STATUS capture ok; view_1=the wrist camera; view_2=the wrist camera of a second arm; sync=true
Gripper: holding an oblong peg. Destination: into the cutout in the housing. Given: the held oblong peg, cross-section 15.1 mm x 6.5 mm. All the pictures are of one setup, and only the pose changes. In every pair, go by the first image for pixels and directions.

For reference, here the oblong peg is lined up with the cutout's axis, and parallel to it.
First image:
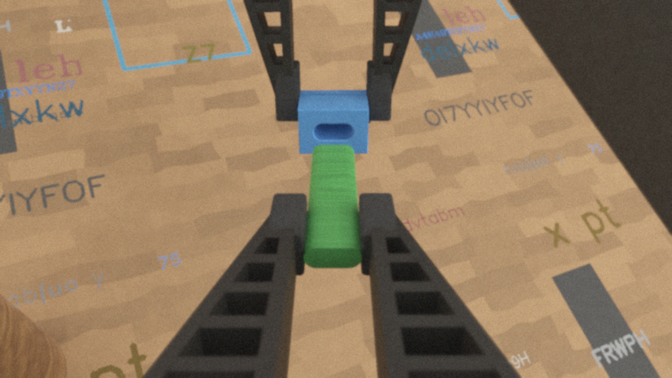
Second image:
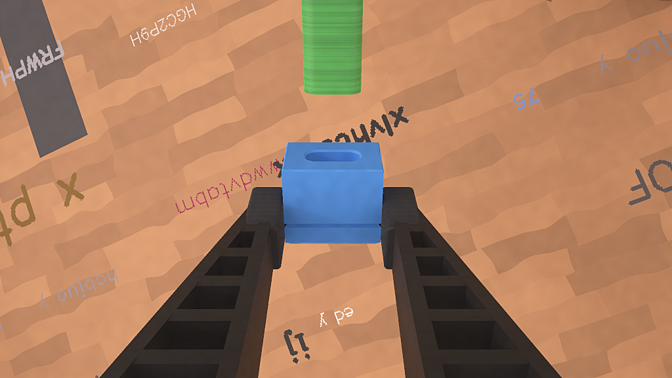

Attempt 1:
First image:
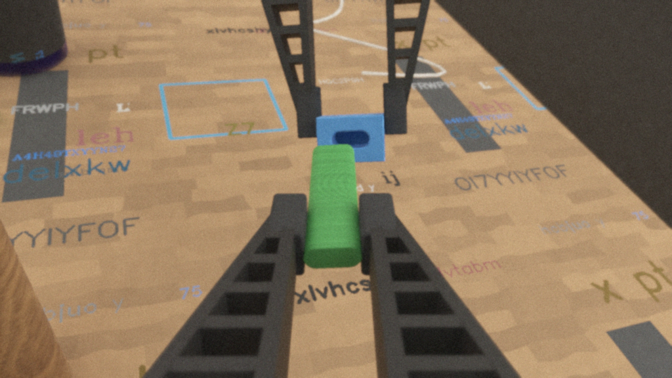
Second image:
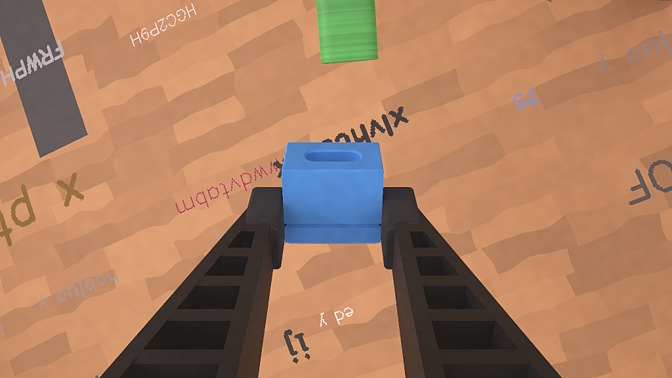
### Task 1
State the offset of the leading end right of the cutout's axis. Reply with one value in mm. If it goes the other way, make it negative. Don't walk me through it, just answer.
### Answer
-4
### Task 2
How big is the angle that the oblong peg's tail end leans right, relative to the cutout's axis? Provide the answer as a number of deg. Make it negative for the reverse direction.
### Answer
5.2
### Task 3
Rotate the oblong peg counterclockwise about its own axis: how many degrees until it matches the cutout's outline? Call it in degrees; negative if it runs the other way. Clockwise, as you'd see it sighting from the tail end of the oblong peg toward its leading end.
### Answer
0.8
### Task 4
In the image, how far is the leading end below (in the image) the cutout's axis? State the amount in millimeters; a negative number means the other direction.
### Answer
2
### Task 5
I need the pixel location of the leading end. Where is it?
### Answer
(333, 152)
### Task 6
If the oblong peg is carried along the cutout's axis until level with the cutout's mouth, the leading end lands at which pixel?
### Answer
(339, 145)
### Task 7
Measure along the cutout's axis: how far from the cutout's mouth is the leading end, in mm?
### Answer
26 mm

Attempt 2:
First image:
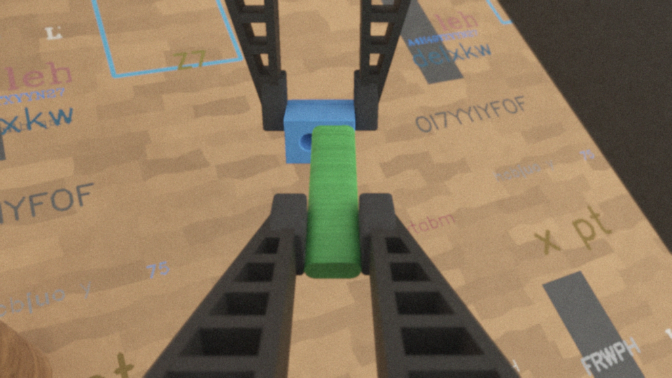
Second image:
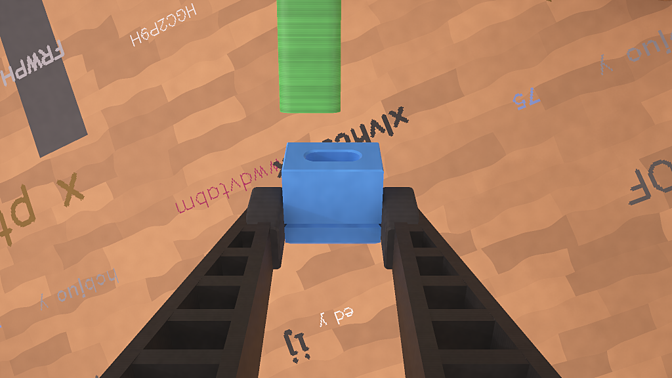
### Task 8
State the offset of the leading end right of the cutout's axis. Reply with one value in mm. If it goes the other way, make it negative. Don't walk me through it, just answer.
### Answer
5
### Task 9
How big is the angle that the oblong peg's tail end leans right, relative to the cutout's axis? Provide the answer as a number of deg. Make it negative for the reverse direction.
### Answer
0.4
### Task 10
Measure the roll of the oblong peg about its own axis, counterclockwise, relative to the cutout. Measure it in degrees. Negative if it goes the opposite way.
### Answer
0.0
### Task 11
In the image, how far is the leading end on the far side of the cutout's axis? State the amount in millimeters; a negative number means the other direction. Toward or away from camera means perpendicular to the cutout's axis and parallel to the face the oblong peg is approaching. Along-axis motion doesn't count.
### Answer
-12
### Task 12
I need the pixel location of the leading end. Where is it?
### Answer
(333, 132)
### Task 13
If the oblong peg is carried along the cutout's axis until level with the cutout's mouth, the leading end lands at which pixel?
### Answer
(333, 114)
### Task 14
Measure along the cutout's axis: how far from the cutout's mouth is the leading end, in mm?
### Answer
18 mm

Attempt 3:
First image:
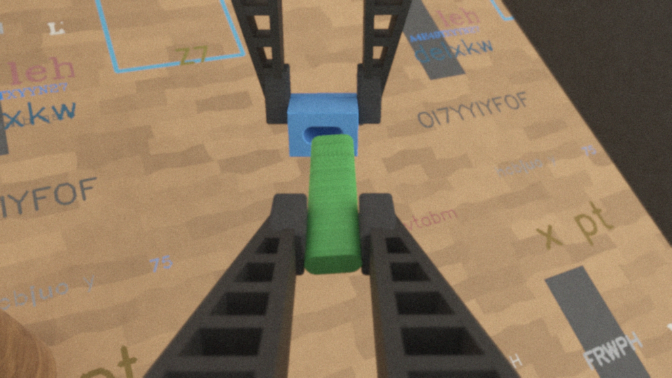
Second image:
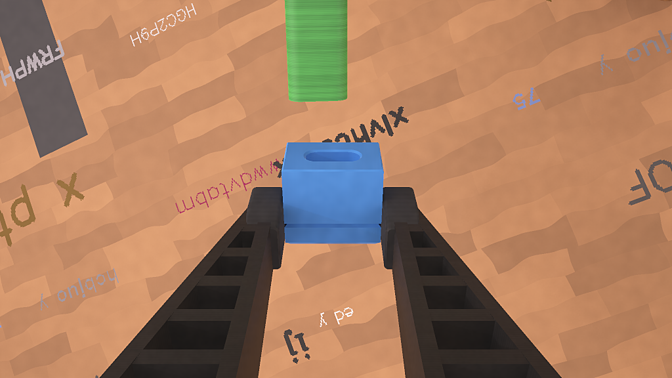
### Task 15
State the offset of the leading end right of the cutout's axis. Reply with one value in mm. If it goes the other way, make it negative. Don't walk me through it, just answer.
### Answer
4
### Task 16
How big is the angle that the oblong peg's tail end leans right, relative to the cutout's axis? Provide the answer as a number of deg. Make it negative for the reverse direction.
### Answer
0.6
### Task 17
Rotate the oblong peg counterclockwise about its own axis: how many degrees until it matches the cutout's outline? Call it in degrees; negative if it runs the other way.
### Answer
-4.4
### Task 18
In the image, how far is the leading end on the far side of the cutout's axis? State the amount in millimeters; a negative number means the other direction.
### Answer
-5
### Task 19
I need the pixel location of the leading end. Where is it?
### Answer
(332, 142)
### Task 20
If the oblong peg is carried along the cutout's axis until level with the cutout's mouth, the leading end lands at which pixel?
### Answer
(332, 123)
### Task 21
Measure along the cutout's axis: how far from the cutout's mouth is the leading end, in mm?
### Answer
19 mm

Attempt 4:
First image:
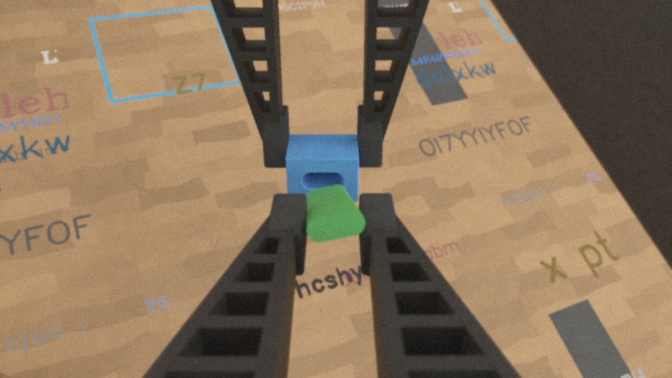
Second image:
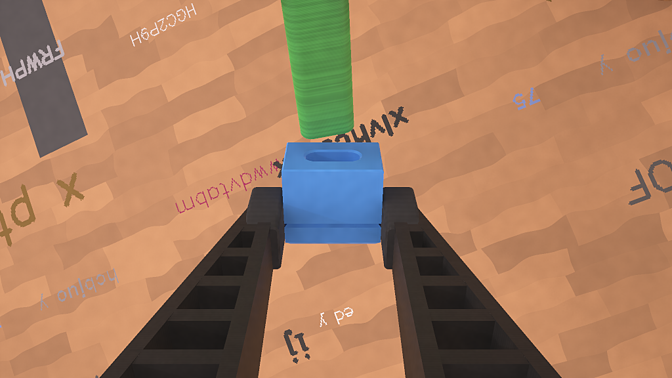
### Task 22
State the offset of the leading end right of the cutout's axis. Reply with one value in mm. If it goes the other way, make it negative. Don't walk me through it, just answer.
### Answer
2
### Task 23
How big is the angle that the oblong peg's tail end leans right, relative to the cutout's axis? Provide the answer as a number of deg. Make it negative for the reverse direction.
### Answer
2.2
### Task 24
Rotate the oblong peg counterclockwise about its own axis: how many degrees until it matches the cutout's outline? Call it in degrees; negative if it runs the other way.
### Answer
-10.7
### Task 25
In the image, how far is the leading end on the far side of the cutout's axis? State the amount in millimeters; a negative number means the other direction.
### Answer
2
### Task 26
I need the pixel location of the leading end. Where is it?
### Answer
(326, 195)
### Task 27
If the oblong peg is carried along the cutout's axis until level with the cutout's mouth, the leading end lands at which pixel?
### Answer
(326, 185)
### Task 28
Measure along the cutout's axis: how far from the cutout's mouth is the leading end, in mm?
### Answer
7 mm

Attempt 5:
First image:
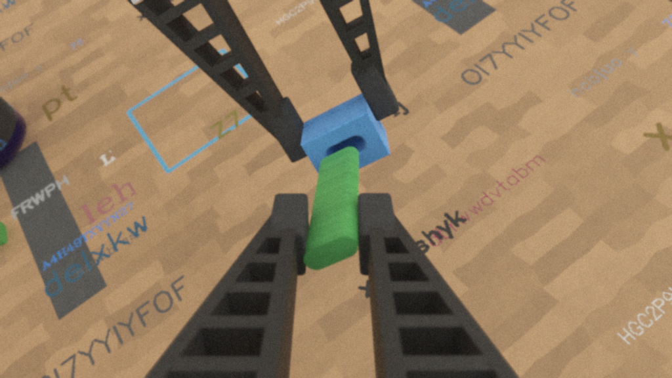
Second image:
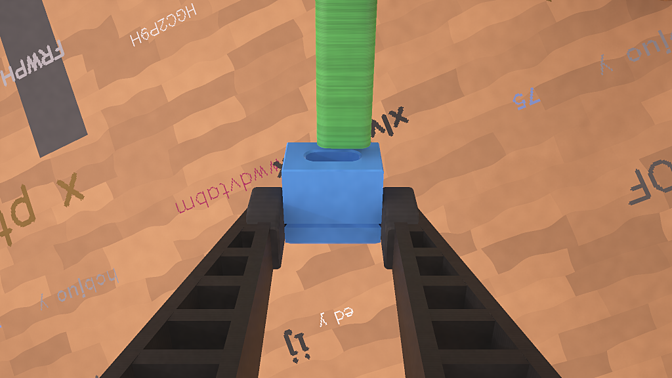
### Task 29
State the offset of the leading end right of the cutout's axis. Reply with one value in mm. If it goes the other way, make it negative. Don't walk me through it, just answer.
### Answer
-2
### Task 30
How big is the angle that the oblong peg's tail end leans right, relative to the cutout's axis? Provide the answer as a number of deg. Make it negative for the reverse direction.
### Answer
-2.0
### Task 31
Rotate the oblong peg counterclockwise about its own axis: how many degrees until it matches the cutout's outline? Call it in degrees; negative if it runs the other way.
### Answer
0.3
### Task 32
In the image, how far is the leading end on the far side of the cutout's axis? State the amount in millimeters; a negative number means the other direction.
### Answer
2
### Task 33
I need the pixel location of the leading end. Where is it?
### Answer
(339, 159)
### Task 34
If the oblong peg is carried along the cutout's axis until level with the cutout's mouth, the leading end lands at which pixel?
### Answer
(339, 156)
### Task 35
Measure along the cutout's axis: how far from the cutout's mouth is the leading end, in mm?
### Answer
3 mm
